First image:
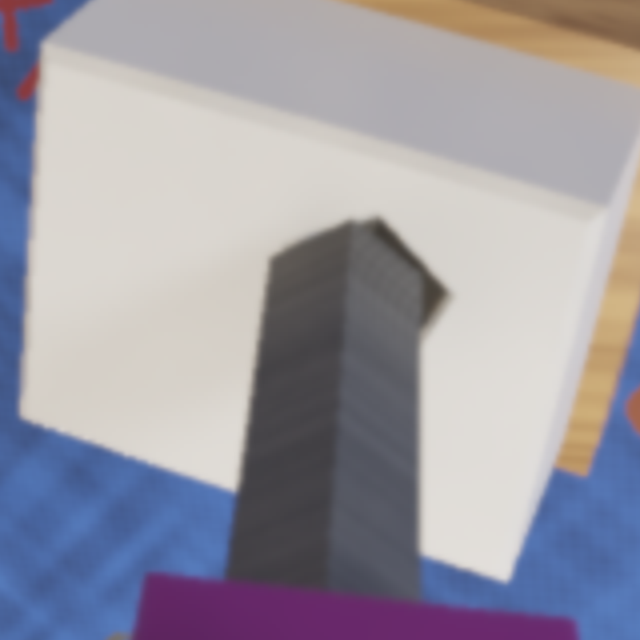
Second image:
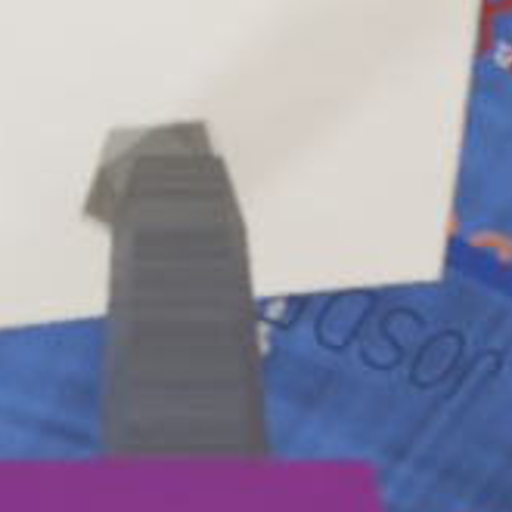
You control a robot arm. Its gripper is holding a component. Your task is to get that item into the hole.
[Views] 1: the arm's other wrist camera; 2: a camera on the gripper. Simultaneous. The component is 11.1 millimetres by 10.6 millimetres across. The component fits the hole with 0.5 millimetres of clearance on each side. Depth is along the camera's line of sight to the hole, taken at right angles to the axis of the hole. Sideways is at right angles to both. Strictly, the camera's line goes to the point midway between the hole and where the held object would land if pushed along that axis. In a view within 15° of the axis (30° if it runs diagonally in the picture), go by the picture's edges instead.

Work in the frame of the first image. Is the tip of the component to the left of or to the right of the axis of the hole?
Left
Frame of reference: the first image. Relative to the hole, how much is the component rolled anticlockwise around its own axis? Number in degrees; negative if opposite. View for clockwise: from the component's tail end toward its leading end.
2
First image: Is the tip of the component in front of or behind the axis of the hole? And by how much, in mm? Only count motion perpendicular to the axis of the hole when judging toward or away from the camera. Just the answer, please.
In front, 0.7 mm
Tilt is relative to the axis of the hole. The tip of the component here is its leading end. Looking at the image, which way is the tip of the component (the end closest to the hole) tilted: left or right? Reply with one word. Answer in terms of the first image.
left
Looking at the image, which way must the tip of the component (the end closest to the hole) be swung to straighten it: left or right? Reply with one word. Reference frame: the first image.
right
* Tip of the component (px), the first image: [342, 286]
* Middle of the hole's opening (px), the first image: [363, 292]
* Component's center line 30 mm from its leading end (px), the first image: [323, 553]
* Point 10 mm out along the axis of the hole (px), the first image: [319, 364]
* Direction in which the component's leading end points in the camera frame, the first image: [0.01, -0.53, 0.85]
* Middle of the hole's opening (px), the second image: [159, 186]
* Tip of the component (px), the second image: [179, 206]
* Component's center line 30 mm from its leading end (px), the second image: [184, 426]
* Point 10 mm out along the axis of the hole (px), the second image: [195, 239]
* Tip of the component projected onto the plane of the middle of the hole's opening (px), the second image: [173, 198]
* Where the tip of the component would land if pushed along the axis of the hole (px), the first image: [350, 274]
